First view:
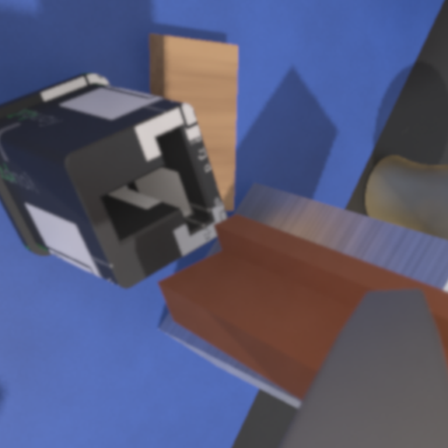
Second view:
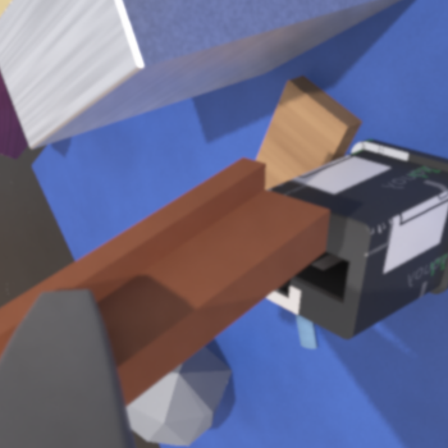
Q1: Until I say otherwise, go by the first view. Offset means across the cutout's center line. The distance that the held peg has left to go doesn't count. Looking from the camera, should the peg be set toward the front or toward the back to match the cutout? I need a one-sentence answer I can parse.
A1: It should be set toward the front.
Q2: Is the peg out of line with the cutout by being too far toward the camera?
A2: No
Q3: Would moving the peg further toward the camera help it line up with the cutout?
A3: Yes
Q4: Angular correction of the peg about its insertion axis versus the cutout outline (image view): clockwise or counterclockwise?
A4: counterclockwise
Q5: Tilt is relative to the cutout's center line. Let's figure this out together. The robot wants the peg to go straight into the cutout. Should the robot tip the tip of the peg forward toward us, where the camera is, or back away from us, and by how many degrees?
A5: Forward toward us, 9 degrees.
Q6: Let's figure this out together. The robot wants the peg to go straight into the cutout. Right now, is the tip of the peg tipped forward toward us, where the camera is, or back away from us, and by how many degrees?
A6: Back away from us, 9 degrees.
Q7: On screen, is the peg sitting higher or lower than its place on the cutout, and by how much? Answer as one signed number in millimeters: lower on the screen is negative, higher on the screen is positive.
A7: -13.6 mm
